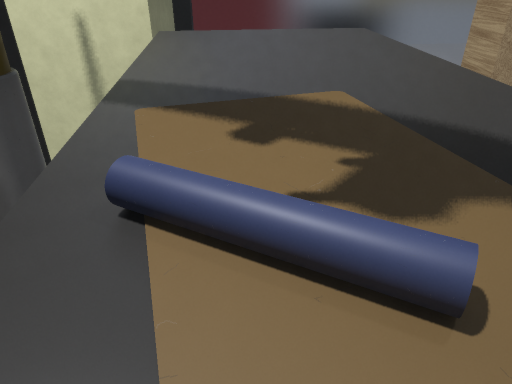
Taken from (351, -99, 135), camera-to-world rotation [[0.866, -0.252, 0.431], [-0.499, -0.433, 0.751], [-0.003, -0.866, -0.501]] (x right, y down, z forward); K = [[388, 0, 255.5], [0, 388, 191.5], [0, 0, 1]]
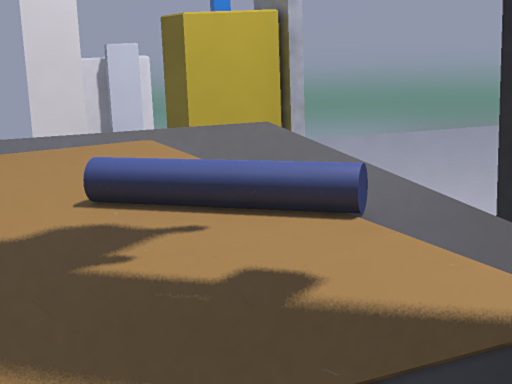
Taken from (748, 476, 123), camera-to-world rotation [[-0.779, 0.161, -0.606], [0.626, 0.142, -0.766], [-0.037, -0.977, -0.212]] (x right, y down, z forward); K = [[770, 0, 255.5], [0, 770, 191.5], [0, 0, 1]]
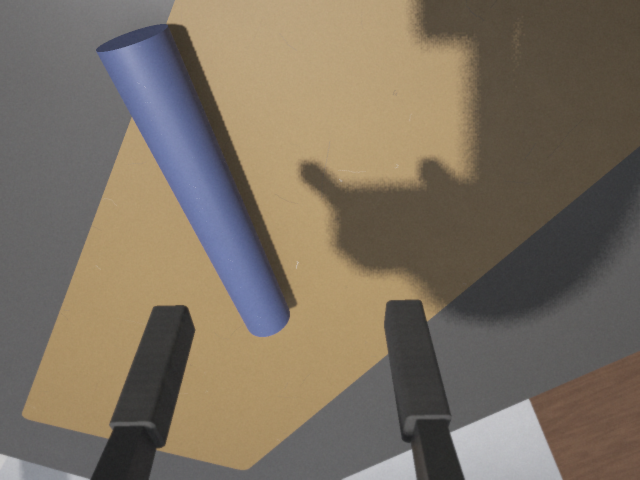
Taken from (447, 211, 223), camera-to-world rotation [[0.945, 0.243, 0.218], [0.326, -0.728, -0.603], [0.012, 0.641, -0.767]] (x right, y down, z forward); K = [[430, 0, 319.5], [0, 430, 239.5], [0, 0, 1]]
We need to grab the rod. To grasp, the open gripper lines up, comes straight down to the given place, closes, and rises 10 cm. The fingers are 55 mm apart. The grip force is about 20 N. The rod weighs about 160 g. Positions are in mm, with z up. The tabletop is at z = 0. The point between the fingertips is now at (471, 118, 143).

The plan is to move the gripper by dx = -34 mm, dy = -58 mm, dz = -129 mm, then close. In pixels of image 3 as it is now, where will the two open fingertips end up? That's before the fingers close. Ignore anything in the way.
(165, 194) and (260, 191)

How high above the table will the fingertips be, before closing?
14 mm

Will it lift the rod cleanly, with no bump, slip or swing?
Yes

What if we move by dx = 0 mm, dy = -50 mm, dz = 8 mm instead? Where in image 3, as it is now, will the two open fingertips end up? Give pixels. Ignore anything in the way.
(165, 428) and (326, 425)

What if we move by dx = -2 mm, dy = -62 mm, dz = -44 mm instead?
(189, 326) and (311, 324)

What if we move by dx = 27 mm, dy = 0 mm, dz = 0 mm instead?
(284, 336) and (468, 332)

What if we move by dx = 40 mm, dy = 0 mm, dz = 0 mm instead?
(323, 344) and (503, 340)

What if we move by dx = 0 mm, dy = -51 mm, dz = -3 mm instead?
(173, 399) and (324, 396)

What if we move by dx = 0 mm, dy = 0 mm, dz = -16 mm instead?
(204, 278) and (378, 274)
